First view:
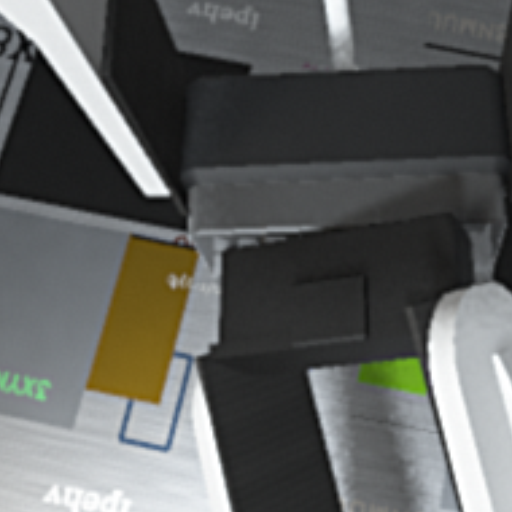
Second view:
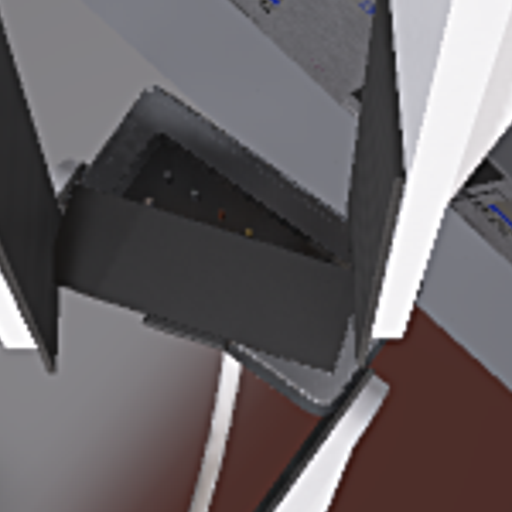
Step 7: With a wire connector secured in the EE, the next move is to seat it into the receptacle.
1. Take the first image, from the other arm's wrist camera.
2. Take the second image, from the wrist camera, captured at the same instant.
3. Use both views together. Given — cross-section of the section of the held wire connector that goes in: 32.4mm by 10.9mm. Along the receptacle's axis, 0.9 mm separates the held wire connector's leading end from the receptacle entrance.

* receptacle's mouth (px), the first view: (349, 254)
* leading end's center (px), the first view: (345, 244)
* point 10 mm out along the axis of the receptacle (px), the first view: (351, 323)
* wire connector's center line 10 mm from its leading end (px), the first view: (347, 316)
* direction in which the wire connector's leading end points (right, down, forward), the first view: [-0.02, -0.92, 0.38]
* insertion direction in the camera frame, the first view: [-0.02, -0.92, 0.38]
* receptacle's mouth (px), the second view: (238, 244)
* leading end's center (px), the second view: (208, 288)
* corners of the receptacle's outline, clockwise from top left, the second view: (158, 129), (374, 283), (319, 360), (103, 205)
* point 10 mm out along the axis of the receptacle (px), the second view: (237, 233)
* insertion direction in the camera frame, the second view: [0.05, 0.01, 1.00]
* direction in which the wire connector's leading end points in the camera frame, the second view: [0.05, 0.01, 1.00]
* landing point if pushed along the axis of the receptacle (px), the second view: (208, 289)
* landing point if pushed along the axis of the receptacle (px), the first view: (345, 237)
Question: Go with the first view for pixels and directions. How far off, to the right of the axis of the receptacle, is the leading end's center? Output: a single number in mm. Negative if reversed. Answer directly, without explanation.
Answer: -0.6
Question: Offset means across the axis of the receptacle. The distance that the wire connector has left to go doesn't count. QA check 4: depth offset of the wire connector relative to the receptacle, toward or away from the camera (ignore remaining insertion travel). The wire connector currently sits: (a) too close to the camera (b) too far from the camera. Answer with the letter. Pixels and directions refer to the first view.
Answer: a
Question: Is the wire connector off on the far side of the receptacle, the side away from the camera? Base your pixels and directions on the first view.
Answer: No
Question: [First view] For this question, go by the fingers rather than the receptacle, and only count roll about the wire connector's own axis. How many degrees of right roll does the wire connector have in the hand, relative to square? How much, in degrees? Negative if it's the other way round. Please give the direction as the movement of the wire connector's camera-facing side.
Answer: 19
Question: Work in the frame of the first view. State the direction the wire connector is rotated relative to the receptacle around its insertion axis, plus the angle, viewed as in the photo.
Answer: counterclockwise, 18°
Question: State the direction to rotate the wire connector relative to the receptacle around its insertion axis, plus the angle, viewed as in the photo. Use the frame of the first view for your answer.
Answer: clockwise, 18°
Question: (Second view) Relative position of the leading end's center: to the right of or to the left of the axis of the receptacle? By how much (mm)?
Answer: left, 3.7 mm
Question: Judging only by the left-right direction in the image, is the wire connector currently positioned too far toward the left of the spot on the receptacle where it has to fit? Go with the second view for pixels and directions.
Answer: Yes
